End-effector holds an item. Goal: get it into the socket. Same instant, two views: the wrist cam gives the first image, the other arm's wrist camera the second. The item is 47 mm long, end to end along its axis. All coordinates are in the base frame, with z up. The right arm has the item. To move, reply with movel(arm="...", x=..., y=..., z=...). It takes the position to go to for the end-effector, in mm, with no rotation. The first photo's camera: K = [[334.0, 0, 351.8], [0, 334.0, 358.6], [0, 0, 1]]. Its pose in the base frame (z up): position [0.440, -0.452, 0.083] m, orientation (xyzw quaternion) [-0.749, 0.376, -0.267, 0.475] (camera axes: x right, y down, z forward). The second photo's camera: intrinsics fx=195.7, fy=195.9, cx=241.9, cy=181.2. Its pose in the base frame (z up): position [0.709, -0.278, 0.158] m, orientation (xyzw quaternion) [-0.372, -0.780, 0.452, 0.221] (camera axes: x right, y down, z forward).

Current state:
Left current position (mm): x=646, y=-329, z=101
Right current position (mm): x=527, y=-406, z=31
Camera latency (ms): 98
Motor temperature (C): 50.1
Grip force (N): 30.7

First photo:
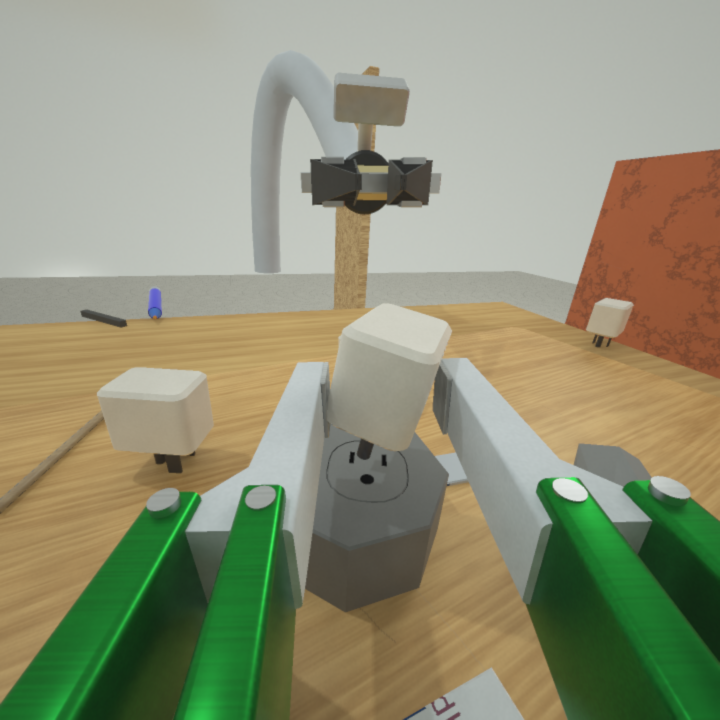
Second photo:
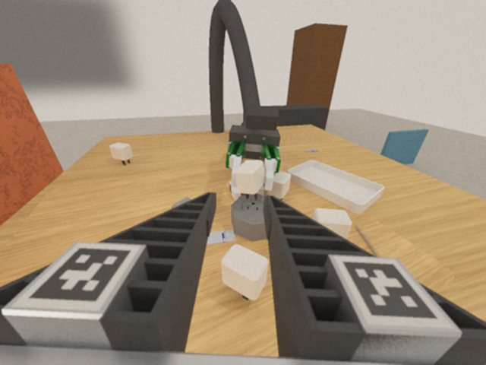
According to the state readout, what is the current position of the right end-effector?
x=527, y=-406, z=31
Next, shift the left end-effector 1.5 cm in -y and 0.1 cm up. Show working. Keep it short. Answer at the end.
Now at x=646, y=-329, z=101
Move by x=0, y=-15, z=1
x: 646 + 0 = 646
y: -329 - 15 = -344
z: 101 + 1 = 102
Final answer: movel(arm="left", x=646, y=-344, z=102)
